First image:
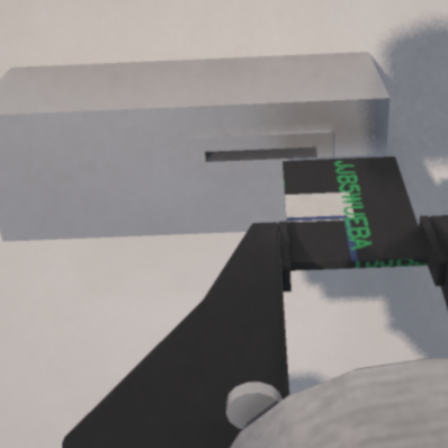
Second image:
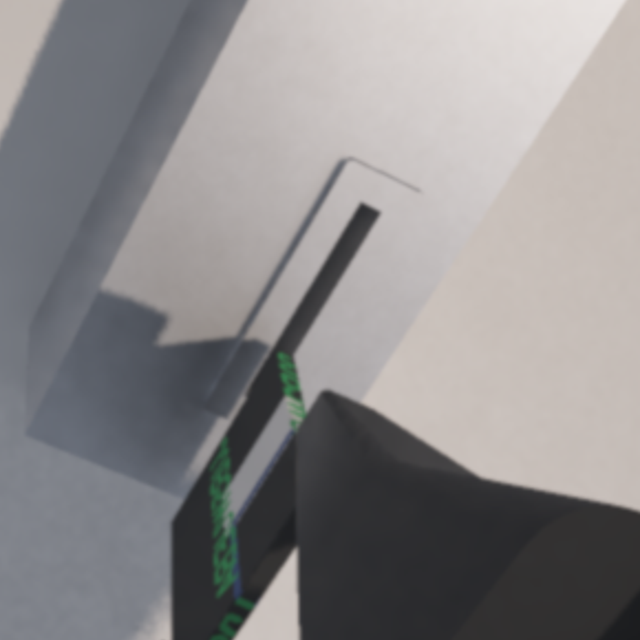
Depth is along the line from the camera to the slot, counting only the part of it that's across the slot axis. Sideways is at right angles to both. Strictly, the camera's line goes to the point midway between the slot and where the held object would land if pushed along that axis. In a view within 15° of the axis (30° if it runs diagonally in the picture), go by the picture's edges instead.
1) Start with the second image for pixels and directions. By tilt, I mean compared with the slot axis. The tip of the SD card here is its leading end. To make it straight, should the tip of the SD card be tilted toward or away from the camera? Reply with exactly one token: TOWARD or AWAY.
TOWARD

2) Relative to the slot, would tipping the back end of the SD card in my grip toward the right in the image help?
Yes

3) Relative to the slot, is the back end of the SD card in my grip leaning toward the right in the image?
No

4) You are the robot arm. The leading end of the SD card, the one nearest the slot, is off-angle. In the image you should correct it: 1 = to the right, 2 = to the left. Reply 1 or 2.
2

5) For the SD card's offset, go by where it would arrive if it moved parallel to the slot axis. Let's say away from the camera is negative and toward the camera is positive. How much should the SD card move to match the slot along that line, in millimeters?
+10.7 mm

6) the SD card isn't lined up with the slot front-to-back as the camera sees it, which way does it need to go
forward, toward the camera

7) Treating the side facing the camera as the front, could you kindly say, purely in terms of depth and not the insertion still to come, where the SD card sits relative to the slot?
Behind it

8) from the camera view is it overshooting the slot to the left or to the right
to the left

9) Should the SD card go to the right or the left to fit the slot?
It should go to the right.
